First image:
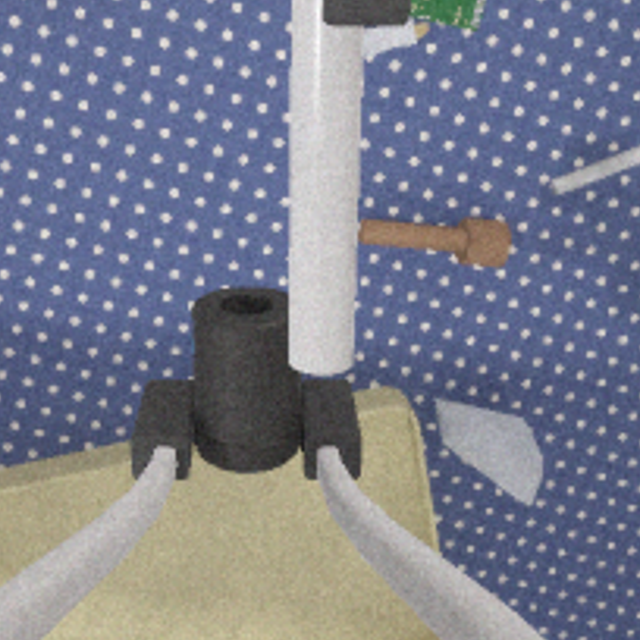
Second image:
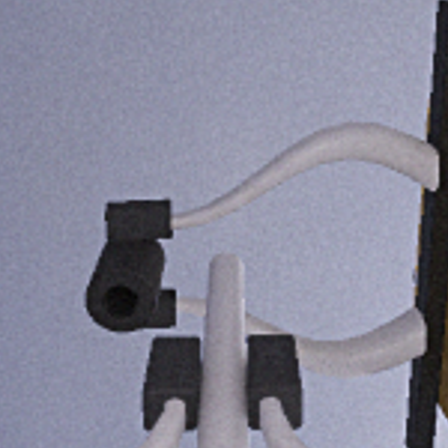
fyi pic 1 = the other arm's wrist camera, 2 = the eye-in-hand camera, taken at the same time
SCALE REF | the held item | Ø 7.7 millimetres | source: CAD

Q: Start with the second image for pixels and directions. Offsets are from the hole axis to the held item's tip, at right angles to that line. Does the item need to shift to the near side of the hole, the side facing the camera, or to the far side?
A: far

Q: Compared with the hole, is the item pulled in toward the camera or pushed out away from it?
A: Pulled in

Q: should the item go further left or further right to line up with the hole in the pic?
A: further left

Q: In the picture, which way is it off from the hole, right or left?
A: right
